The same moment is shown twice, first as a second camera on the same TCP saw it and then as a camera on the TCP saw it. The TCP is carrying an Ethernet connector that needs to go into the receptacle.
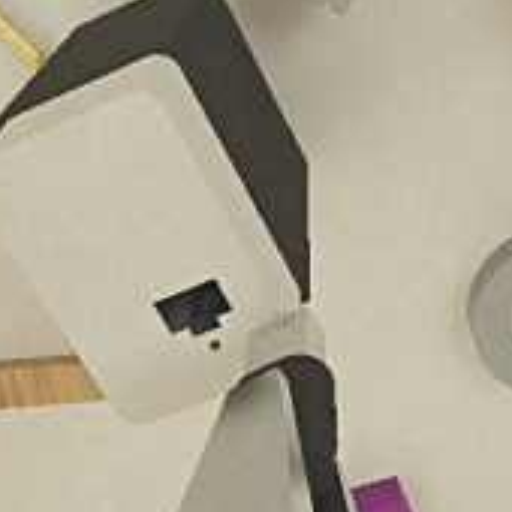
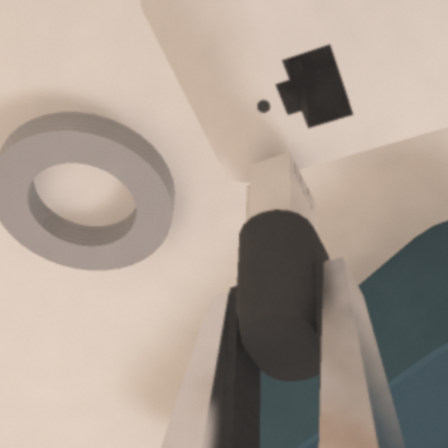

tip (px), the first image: (286, 331)
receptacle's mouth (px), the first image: (192, 306)
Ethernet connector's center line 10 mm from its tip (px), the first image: (285, 368)
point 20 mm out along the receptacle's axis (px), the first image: (177, 381)
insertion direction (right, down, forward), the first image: [0.00, -0.35, 0.94]
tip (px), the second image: (284, 184)
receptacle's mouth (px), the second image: (318, 88)
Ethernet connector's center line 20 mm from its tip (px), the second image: (285, 272)
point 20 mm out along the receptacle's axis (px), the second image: (324, 173)
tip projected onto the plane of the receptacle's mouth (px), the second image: (284, 175)
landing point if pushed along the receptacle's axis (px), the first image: (286, 323)
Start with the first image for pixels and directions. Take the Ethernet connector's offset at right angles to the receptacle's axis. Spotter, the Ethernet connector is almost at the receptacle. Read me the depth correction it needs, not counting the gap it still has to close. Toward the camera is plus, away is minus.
+1.4 mm
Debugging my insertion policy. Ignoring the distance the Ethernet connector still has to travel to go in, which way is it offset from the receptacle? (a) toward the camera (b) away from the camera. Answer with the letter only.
b
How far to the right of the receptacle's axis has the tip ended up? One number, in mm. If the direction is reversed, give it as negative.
+16.6
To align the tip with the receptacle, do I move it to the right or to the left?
left
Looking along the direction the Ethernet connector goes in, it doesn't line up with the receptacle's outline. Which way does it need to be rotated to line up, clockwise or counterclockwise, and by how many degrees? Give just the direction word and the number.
clockwise 4
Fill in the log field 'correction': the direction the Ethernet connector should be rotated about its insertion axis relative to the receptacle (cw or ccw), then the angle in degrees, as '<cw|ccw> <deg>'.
cw 4
